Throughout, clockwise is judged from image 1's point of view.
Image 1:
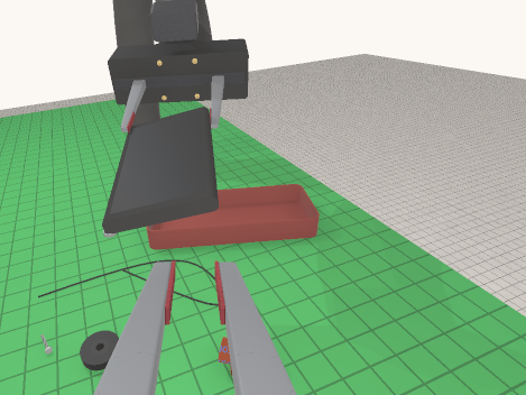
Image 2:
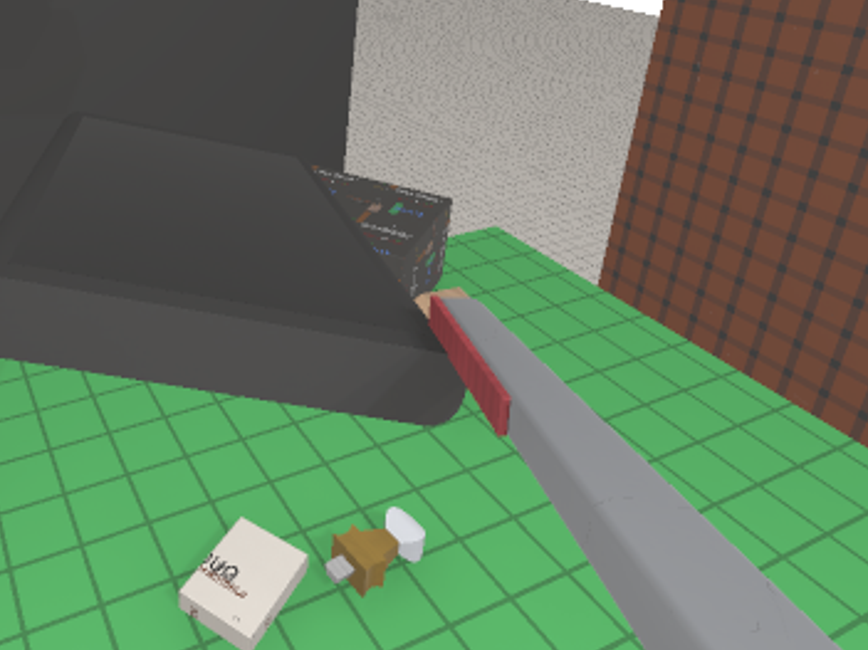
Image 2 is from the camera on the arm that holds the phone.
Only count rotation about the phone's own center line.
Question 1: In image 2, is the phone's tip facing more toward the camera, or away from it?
Away
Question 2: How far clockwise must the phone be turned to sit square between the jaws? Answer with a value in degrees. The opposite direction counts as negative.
12
